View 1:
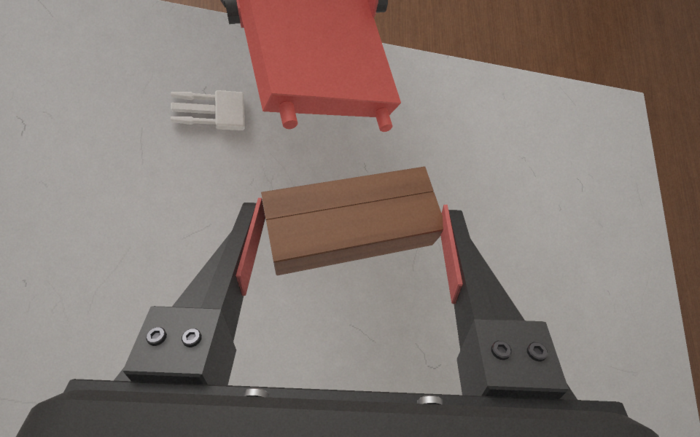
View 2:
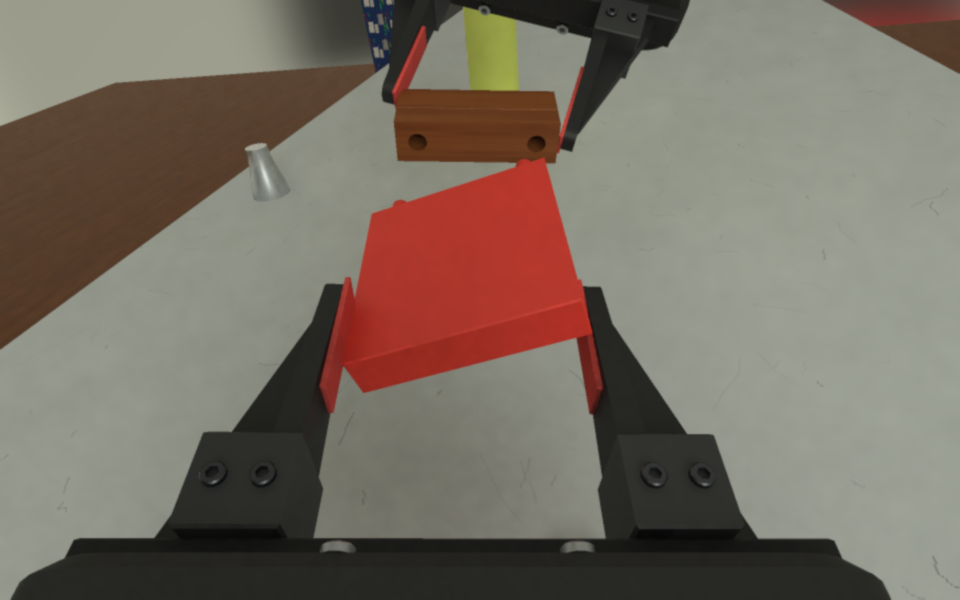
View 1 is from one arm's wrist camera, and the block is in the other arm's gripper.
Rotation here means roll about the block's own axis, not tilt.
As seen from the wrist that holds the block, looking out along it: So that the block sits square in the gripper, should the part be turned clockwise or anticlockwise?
clockwise

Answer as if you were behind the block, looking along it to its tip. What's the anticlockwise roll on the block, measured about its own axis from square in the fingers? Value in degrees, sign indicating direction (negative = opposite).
19.8

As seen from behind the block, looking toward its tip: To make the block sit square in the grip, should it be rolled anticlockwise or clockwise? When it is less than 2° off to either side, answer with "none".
clockwise

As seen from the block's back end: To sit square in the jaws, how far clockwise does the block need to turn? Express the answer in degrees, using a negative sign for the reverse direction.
19.8
